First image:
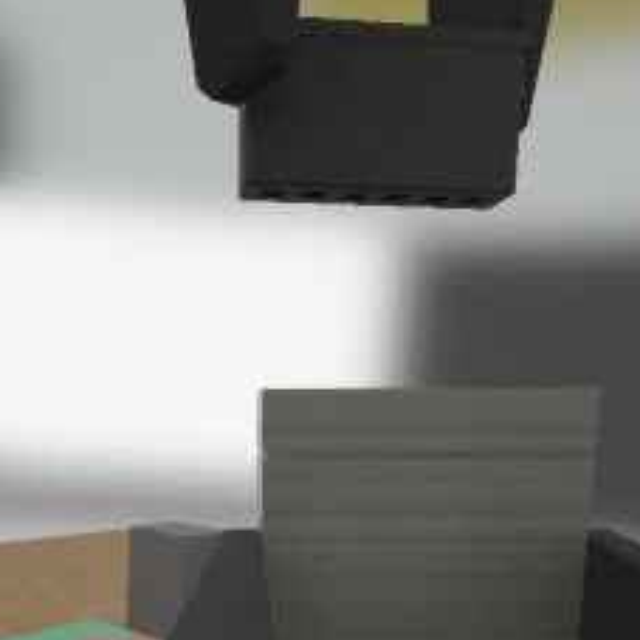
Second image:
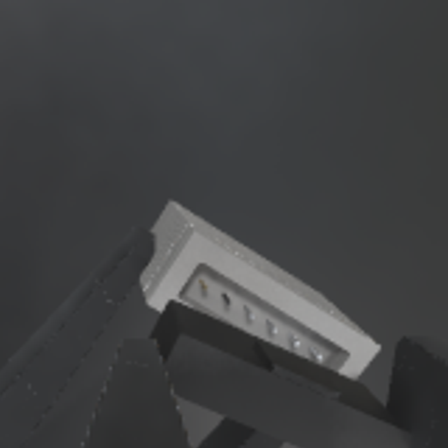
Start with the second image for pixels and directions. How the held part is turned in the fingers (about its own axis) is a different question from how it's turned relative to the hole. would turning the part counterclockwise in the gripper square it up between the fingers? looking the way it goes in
yes
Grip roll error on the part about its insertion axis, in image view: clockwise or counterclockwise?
clockwise
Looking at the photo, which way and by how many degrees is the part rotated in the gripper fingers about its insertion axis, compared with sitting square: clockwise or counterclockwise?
clockwise, 25°
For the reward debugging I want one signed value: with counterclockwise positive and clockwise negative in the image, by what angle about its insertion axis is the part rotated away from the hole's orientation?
7°
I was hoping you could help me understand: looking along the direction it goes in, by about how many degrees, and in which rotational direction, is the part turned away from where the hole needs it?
7° counterclockwise
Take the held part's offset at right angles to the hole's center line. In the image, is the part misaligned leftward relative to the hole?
Yes
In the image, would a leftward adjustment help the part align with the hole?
No
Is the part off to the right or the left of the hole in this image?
The left
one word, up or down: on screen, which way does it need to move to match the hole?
down
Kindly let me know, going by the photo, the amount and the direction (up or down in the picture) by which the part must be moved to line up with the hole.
Down, 2.1 mm
